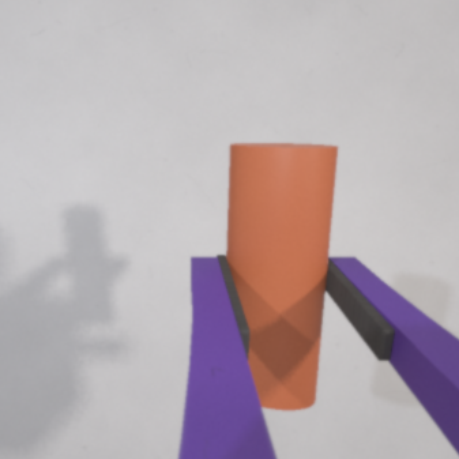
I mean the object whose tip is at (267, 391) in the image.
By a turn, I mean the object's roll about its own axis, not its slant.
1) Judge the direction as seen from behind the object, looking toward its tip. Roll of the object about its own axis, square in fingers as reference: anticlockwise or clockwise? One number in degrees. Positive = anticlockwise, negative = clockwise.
-18

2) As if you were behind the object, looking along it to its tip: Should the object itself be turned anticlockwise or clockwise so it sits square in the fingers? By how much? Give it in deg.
anticlockwise, 18°

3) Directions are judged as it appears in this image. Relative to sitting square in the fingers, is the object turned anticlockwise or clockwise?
clockwise

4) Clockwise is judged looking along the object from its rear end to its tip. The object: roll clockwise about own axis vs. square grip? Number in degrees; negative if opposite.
+18
